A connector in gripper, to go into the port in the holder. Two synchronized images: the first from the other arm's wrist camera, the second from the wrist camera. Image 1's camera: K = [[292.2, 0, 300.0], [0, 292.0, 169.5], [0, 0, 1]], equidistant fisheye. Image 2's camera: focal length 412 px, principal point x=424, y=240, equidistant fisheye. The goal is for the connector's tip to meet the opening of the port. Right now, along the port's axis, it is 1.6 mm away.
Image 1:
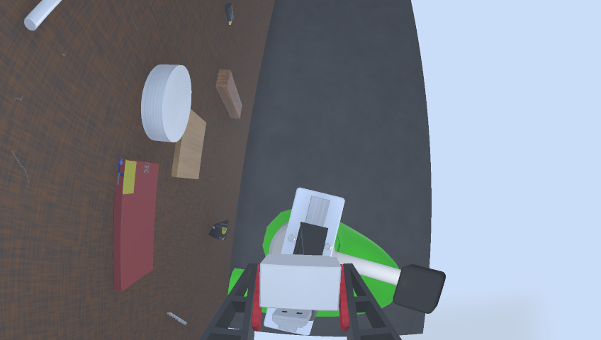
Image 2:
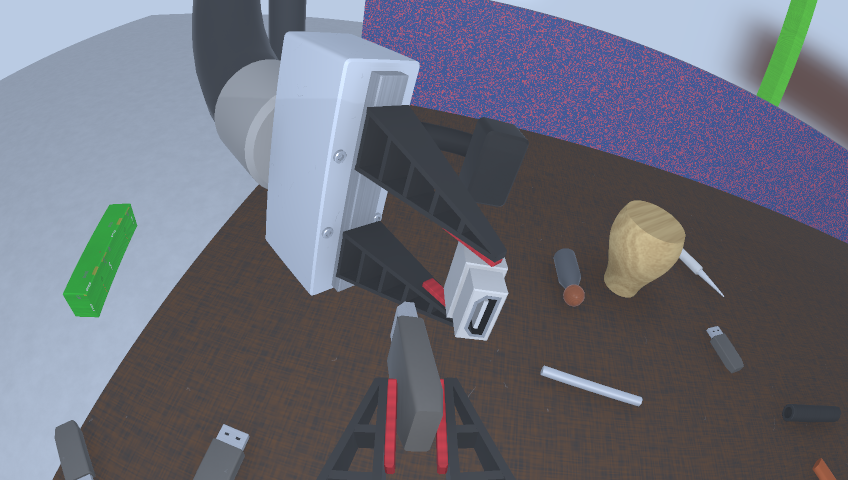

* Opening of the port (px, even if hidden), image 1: x=302, y=268
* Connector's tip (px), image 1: x=288, y=322
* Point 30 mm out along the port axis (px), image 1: x=304, y=253
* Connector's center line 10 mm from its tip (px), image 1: x=295, y=311
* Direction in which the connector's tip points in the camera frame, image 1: [-0.25, -0.03, -0.97]
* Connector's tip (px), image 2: x=401, y=321
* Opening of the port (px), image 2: x=481, y=317
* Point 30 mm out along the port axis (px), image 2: x=496, y=401
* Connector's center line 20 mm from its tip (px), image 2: x=409, y=366
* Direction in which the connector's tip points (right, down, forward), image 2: [-0.15, -0.38, 0.91]
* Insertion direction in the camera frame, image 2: [-0.03, -0.55, 0.83]
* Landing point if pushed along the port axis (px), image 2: x=401, y=317
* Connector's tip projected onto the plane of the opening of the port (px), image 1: x=288, y=323
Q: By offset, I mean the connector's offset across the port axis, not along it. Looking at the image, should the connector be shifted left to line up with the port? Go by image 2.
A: No
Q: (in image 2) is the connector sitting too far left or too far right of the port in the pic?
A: too far left
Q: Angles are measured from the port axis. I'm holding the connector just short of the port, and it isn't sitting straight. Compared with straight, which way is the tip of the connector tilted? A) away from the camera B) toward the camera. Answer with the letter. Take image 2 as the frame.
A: A
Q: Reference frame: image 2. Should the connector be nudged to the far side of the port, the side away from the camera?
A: Yes
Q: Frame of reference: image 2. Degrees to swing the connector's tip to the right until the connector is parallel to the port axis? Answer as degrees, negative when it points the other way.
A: 8
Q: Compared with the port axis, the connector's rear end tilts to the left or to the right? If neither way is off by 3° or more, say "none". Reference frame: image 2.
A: Right
